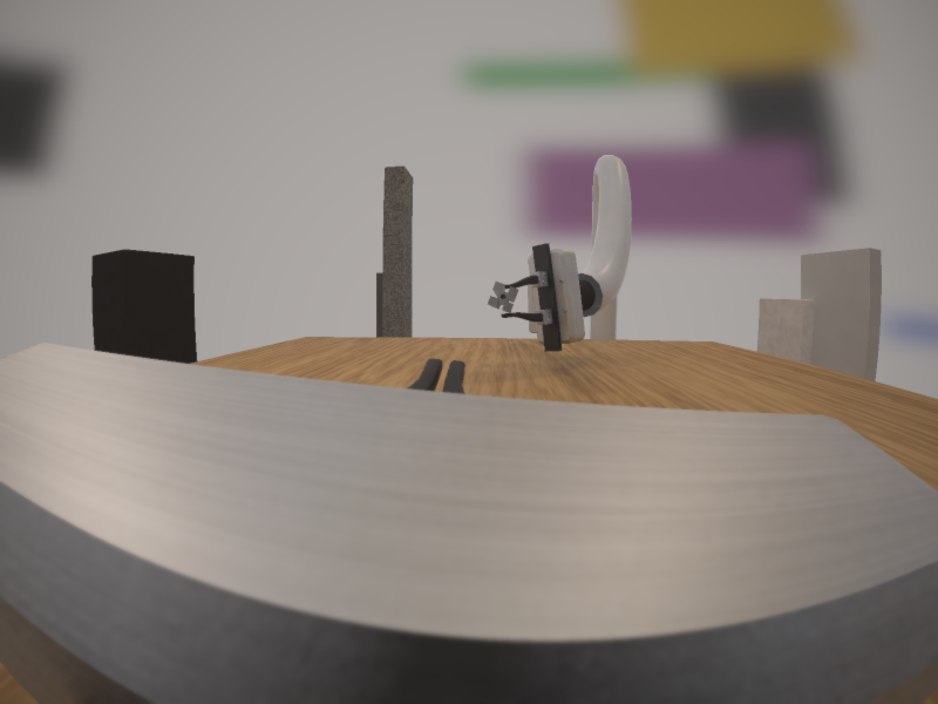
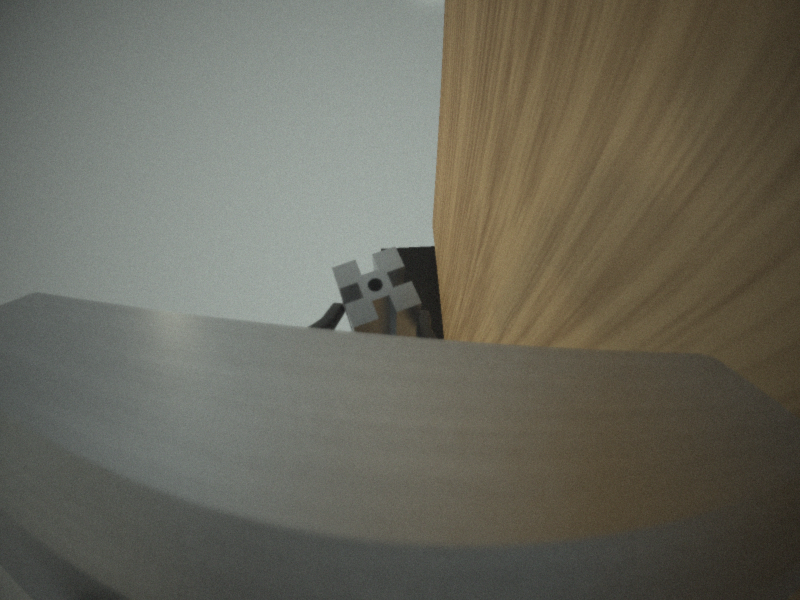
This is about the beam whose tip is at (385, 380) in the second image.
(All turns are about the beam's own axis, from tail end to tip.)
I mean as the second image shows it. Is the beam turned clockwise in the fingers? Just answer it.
no
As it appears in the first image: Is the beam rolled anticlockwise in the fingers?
no
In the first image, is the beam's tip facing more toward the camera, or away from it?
toward
